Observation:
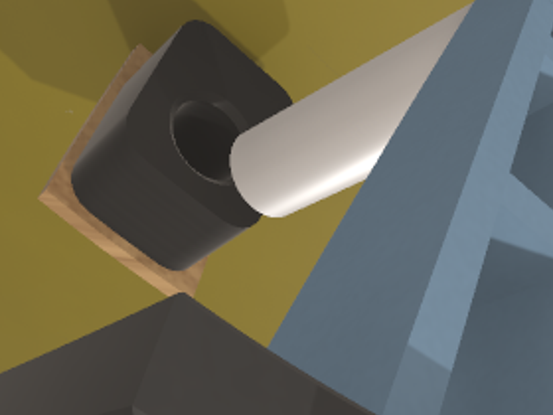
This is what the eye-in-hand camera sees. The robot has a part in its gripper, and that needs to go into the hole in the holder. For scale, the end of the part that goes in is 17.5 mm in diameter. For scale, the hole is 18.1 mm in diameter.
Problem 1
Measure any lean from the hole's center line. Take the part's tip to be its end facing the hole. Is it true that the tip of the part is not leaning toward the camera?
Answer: Yes

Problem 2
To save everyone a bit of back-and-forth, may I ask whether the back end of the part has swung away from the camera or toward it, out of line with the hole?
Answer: Toward

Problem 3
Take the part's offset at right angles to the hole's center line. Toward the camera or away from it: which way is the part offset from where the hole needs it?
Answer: Toward

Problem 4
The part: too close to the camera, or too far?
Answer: Too close

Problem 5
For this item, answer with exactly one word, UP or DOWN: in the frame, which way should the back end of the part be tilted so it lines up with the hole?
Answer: UP

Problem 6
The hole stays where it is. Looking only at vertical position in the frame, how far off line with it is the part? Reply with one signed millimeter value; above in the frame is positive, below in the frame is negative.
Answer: -11.9 mm

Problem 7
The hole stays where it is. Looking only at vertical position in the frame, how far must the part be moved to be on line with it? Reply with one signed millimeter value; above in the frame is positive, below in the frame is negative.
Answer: +11.9 mm

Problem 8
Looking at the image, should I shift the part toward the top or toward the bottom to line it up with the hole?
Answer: Shift it toward the top of the image.
